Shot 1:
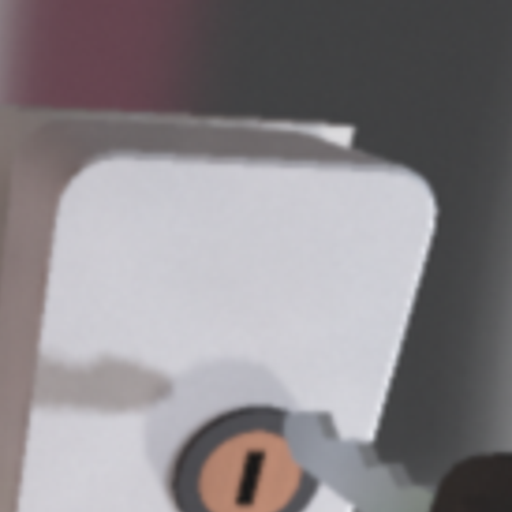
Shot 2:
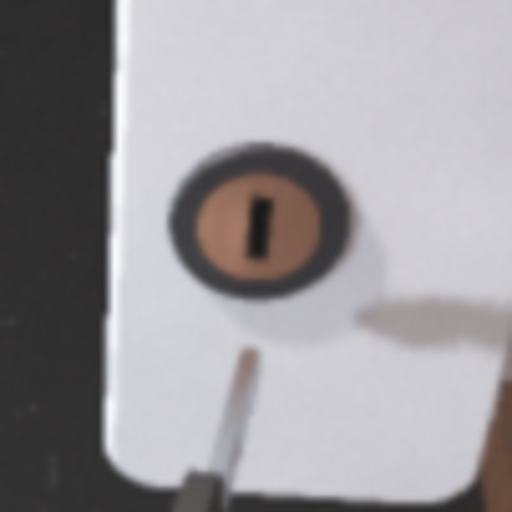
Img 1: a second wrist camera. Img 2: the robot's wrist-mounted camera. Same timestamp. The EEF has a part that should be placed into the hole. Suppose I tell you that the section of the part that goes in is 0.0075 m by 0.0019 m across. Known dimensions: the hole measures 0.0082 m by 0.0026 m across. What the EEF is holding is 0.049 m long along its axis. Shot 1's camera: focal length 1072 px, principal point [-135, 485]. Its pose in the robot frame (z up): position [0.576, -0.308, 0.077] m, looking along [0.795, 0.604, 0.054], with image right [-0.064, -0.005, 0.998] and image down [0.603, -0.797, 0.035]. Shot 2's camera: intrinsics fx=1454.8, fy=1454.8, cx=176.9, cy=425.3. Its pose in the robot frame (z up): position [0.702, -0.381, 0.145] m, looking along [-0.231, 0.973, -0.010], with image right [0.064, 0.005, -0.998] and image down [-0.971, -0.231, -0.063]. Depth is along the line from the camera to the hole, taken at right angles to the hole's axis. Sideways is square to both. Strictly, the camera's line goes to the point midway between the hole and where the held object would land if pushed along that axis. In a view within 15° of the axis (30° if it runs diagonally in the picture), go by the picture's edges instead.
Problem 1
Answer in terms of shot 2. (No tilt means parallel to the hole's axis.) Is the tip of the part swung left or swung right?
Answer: It's swung right.

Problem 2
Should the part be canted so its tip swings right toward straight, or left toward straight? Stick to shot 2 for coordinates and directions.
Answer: Left

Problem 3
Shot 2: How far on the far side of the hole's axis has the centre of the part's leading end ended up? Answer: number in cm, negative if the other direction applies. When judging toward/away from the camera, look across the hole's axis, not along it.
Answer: 1.17

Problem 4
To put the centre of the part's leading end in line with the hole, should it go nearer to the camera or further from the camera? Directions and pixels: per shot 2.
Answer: Nearer

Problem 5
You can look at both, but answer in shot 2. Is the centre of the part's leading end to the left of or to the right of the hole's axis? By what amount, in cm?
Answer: Left, 0.08 cm

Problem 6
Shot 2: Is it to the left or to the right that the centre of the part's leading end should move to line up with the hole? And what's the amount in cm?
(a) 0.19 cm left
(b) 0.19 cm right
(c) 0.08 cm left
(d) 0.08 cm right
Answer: d
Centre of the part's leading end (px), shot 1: [291, 421]
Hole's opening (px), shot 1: [249, 478]
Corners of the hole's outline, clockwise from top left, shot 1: [246, 450], [266, 450], [252, 505], [234, 505]
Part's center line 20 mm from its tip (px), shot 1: [394, 494]
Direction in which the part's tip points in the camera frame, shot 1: [-0.20, -0.44, 0.88]
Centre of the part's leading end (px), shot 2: [253, 359]
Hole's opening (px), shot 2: [259, 228]
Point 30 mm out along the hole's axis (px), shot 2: [262, 400]
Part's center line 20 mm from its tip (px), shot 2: [222, 476]
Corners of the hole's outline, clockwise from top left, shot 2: [250, 195], [274, 197], [267, 260], [244, 259]
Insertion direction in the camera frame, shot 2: [0.03, -0.64, 0.77]
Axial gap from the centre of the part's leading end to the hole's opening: 0.83 cm
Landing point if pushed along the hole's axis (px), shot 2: [252, 315]
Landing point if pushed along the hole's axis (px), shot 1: [266, 396]

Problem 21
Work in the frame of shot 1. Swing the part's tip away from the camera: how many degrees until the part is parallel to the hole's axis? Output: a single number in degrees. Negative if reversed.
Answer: 7

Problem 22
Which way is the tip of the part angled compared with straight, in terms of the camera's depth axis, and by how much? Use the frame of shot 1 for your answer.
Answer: Toward the camera, 7°

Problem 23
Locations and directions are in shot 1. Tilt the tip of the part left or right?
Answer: Right

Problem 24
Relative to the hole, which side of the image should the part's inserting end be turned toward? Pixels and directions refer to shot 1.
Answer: Right
